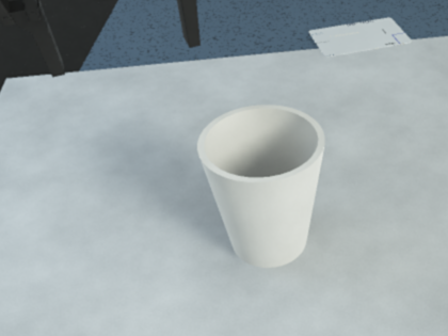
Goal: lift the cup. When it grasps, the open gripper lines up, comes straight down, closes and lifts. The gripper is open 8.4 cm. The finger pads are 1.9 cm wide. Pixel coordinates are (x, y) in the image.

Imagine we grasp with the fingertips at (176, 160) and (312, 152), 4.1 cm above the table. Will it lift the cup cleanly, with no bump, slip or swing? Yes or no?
No
